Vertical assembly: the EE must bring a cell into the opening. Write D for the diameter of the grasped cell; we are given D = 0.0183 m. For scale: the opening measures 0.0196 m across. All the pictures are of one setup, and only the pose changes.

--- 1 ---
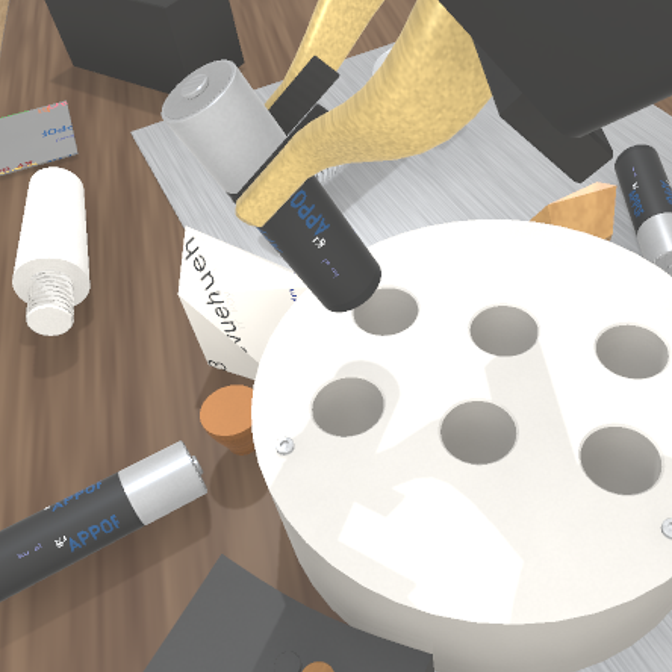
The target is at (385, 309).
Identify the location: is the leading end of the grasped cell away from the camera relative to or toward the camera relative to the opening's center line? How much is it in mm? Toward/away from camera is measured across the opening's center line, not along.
Toward, 11.1 mm

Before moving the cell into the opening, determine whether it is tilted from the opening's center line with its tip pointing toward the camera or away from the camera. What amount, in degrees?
0 degrees

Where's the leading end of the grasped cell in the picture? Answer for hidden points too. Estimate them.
(351, 285)

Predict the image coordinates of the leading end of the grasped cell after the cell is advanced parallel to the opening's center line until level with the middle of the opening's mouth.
(360, 341)

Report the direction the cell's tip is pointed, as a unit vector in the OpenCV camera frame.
[0.43, 0.55, 0.72]

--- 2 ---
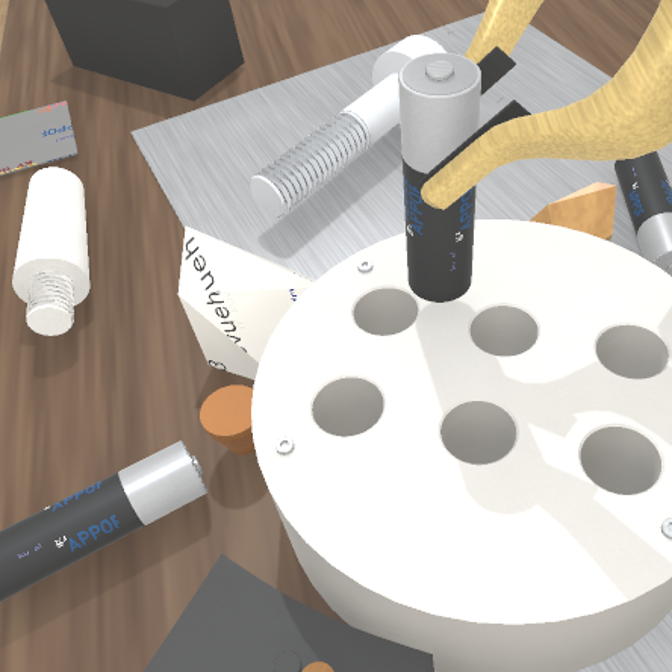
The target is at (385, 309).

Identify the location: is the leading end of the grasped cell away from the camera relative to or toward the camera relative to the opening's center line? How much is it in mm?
Away, 0.3 mm

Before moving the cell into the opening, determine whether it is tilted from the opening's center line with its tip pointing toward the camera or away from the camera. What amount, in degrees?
Away, 2 degrees

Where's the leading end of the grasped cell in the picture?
(439, 280)

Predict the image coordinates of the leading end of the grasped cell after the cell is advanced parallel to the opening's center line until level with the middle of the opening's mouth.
(440, 304)

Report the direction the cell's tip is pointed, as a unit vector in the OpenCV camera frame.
[0.04, 0.63, 0.78]

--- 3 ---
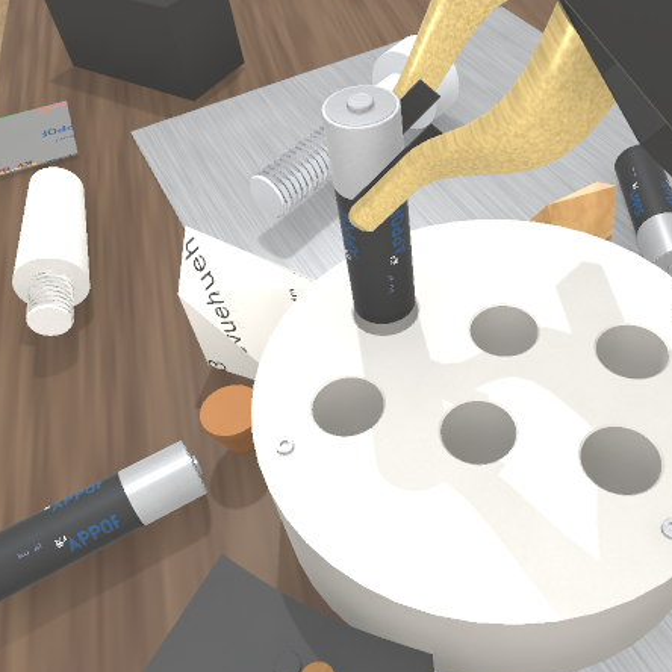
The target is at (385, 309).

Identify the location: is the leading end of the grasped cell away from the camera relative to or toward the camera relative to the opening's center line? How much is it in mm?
0.0 mm

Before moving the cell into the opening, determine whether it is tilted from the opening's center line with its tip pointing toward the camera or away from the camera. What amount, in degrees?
0 degrees

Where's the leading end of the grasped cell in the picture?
(384, 302)

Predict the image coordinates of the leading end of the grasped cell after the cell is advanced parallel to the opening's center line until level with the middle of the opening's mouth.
(385, 309)

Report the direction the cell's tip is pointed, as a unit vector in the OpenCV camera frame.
[0.07, 0.65, 0.76]

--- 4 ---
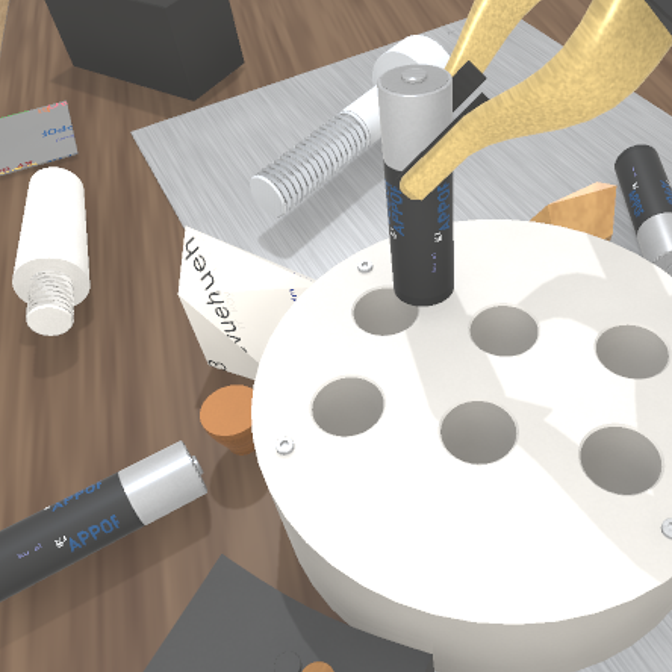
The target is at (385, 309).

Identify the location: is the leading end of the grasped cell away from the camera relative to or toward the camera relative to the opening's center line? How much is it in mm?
Away, 5.9 mm

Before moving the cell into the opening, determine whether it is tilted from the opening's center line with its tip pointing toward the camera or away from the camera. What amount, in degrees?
Toward, 6 degrees

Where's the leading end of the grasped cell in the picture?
(423, 288)

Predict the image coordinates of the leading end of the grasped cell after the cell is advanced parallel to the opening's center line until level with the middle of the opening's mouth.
(424, 292)

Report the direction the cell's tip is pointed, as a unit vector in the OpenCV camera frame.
[0.06, 0.72, 0.69]

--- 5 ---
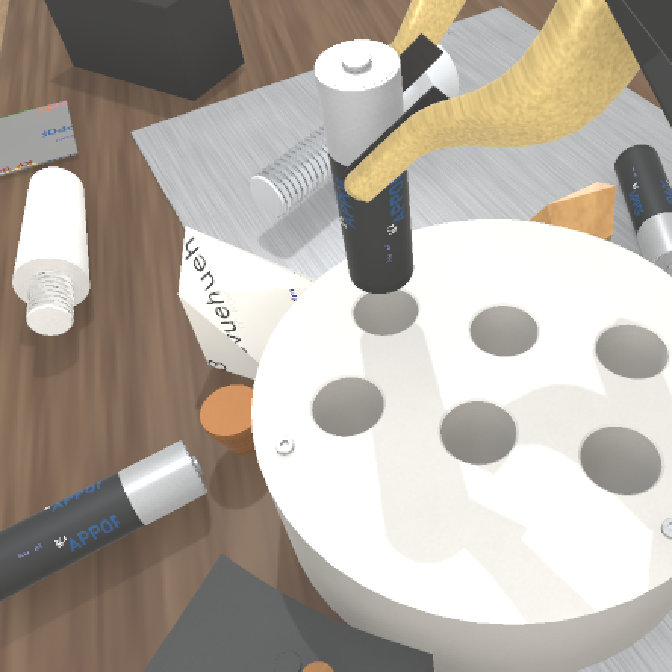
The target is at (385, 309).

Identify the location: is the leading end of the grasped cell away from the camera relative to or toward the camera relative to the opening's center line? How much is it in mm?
Toward, 0.4 mm

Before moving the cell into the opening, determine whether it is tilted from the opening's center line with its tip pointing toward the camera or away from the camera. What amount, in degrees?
Away, 5 degrees

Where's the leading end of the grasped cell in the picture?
(381, 269)

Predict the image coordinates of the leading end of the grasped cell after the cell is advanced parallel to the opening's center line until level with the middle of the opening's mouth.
(386, 310)

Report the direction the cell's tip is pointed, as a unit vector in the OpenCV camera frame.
[0.06, 0.58, 0.81]

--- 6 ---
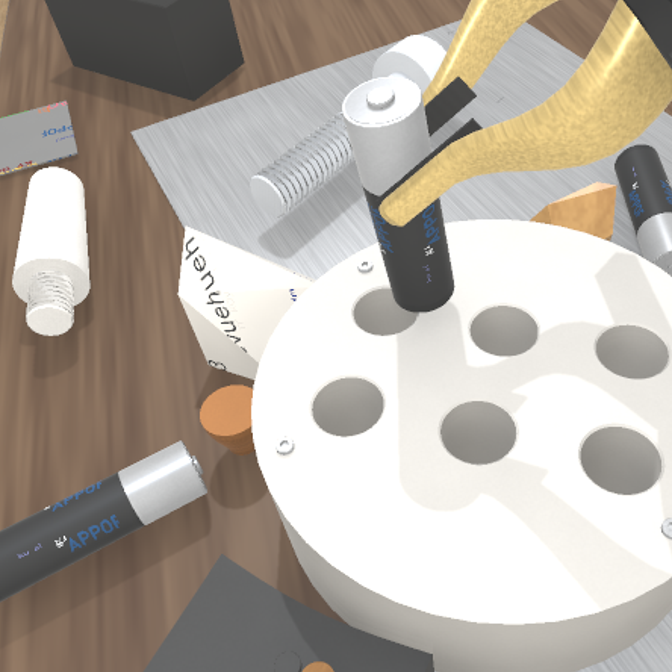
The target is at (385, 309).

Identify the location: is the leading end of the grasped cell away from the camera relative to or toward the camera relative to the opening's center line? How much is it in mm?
Away, 0.5 mm

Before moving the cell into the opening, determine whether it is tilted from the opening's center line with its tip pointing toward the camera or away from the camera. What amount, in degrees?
Away, 4 degrees

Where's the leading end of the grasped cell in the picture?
(423, 289)

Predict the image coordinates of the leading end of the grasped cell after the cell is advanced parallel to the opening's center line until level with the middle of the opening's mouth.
(424, 304)

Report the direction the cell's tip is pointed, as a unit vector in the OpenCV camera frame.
[0.17, 0.58, 0.79]

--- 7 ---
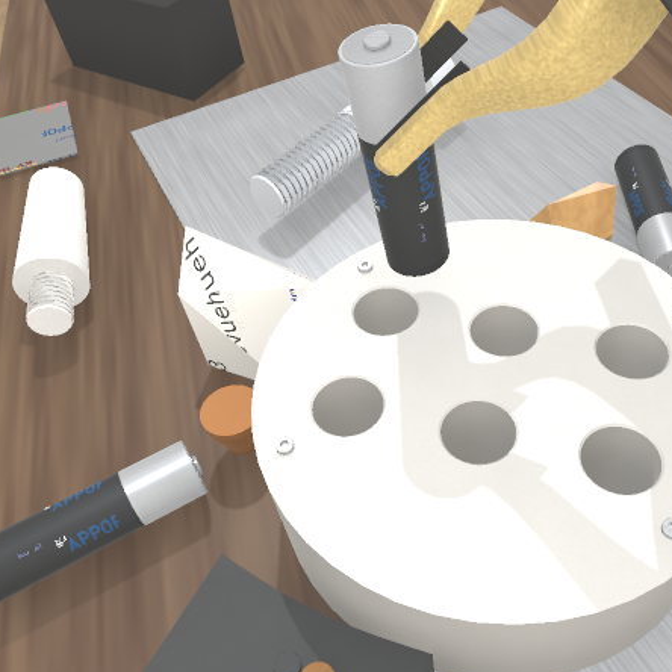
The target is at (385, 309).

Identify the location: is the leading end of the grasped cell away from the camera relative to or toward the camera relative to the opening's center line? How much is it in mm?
Away, 6.8 mm

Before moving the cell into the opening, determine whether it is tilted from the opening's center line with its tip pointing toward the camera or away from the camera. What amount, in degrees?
Away, 1 degree

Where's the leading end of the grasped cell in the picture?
(418, 255)

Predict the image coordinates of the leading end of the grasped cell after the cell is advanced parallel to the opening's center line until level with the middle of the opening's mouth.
(420, 290)

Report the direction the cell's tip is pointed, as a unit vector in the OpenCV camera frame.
[0.16, 0.63, 0.76]

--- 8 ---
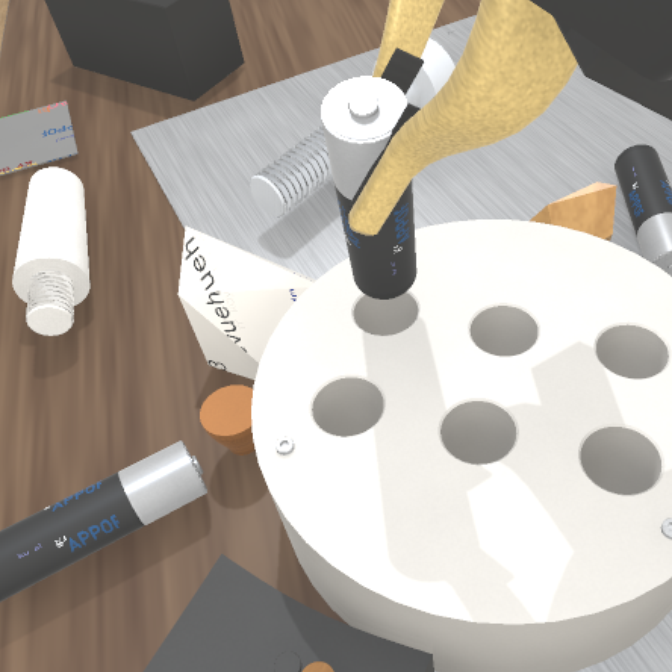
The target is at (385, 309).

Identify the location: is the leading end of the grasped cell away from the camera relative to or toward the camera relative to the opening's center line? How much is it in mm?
Away, 1.4 mm

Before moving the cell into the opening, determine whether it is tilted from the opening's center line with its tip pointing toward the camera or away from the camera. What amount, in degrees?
Away, 15 degrees

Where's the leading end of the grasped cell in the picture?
(384, 272)

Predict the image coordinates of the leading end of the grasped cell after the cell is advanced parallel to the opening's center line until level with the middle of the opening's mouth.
(388, 306)

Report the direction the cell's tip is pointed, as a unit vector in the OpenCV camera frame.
[0.05, 0.43, 0.90]
